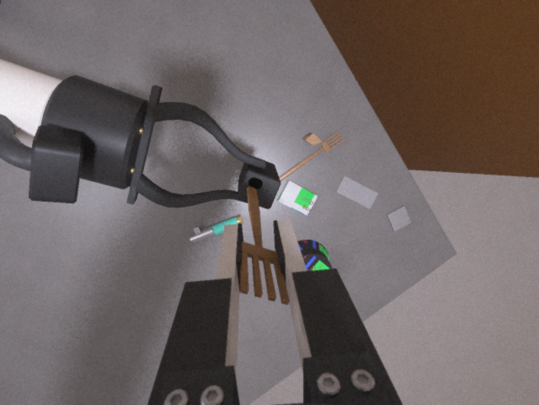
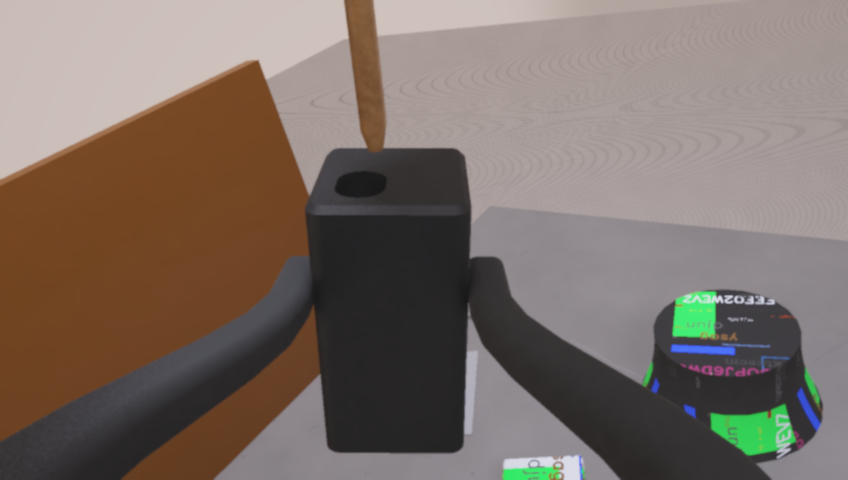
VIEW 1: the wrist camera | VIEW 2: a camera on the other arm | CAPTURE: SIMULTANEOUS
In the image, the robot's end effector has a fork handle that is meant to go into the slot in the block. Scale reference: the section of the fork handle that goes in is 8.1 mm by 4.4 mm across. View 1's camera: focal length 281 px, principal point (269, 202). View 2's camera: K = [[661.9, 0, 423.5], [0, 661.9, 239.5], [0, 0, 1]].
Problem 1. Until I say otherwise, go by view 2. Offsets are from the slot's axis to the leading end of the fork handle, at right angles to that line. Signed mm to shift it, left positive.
3.1 mm
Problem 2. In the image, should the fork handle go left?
Yes
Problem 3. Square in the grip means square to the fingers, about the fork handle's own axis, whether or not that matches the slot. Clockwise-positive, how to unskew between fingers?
-24.5°
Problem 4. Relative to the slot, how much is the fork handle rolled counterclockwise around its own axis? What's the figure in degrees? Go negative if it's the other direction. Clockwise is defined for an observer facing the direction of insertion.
-0.2
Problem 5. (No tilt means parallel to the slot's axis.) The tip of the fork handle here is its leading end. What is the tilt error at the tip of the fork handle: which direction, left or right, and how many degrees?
Right, 4.3°
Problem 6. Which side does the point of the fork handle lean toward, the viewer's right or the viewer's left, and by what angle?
The viewer's right, 4.3°
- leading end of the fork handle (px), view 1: (251, 188)
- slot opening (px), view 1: (255, 183)
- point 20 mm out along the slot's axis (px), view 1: (256, 191)
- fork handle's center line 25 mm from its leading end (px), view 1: (252, 197)
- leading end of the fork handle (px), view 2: (376, 147)
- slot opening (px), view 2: (361, 183)
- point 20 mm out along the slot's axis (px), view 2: (355, 77)
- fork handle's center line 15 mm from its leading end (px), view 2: (366, 63)
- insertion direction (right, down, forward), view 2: [0.00, 0.89, 0.46]
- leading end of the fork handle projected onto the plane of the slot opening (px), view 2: (377, 189)
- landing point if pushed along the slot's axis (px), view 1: (251, 185)
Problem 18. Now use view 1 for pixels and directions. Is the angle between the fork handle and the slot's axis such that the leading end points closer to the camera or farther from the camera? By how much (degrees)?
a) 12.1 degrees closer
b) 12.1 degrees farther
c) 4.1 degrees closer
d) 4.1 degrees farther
d
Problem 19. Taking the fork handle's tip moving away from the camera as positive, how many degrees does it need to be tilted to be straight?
-4.1°
